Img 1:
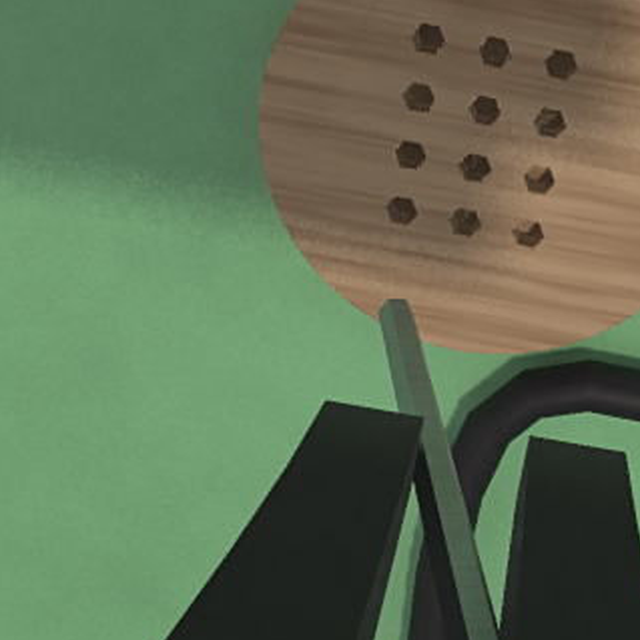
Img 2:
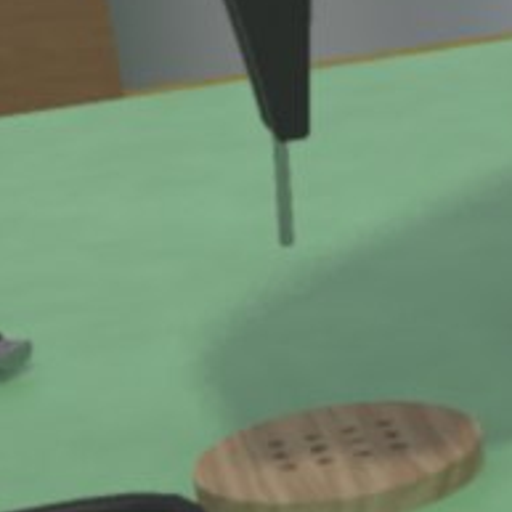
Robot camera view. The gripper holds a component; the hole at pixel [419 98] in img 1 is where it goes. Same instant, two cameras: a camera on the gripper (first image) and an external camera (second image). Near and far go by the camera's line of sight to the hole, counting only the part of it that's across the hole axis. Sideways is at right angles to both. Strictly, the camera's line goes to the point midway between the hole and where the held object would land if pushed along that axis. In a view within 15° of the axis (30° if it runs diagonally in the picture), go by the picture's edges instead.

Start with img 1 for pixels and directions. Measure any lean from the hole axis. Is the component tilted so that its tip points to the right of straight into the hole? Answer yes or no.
no

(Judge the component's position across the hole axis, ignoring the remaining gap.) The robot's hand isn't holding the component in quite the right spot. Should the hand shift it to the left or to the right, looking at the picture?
It should shift it to the left.

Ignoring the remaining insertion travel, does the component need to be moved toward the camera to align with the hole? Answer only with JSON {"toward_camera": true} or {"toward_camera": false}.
{"toward_camera": true}
